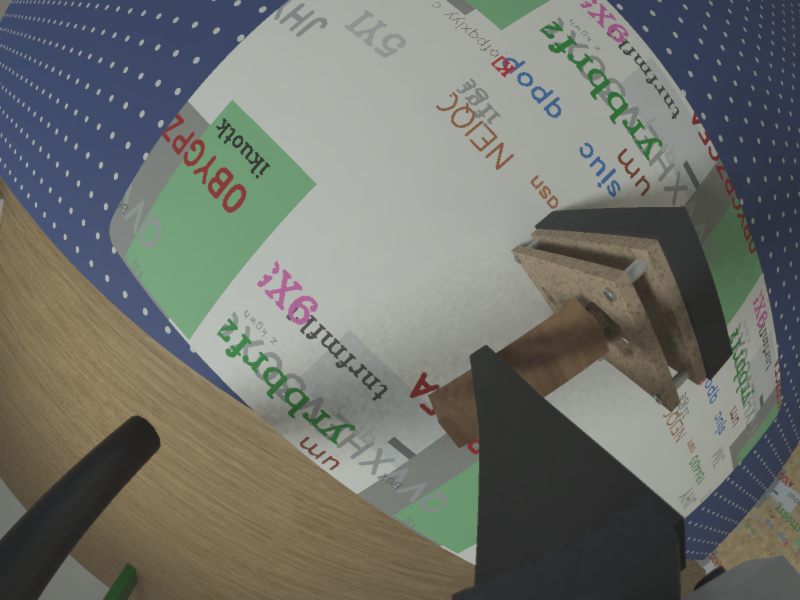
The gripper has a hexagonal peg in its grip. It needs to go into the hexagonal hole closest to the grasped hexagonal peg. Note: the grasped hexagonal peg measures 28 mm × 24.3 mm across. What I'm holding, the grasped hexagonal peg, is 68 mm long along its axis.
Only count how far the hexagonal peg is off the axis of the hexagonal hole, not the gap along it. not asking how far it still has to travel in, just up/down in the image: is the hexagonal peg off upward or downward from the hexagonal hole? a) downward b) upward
b

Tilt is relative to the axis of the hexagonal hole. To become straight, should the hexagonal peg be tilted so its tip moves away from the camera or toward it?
It should be tilted so its tip moves toward the camera.

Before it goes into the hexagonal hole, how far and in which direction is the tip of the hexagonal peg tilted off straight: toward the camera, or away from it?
3° away from the camera

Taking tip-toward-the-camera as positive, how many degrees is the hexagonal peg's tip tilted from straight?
-3 degrees

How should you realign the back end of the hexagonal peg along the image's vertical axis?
Tilt it down

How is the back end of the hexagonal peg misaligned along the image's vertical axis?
Tilted up
